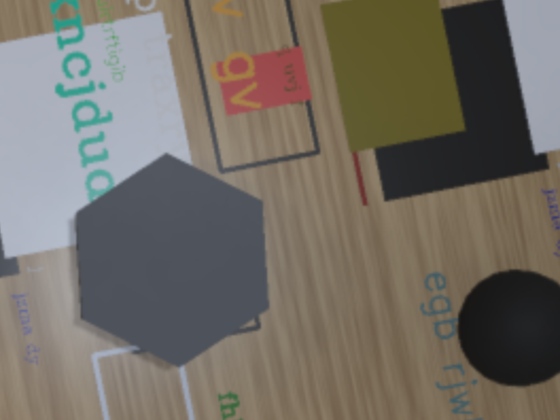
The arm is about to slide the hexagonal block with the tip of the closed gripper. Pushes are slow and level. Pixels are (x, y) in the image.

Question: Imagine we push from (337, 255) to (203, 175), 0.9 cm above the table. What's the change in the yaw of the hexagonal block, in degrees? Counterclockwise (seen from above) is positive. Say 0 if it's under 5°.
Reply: 26

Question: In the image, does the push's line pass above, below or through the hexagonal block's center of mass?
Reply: Above it

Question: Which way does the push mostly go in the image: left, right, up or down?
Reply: left
